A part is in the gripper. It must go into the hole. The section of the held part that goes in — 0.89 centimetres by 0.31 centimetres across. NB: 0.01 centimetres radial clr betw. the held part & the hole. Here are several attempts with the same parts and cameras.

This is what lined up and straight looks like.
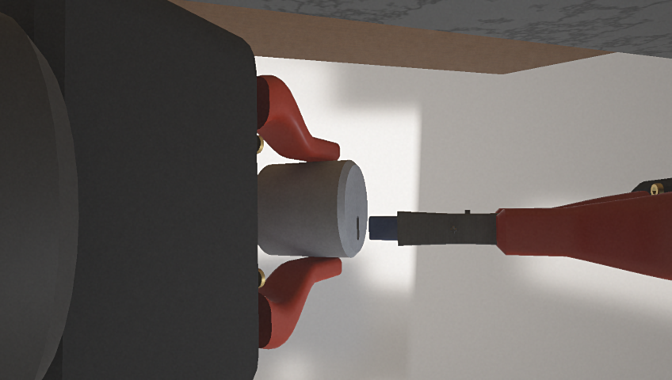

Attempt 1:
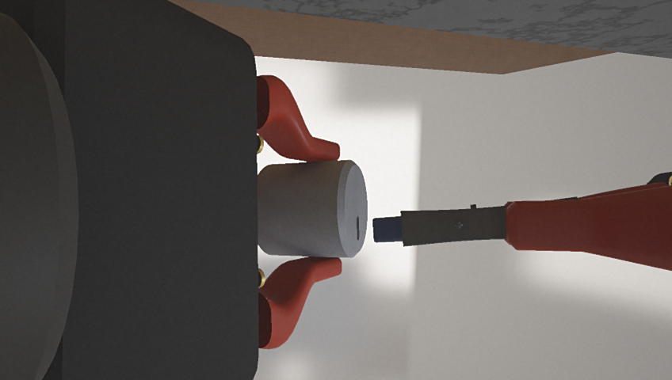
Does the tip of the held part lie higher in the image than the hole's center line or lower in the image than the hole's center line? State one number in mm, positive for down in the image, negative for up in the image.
1

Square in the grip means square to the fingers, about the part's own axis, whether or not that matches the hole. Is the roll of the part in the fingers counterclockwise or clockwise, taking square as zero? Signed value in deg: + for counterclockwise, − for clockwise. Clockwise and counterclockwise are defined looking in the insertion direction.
-3
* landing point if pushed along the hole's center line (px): (356, 230)
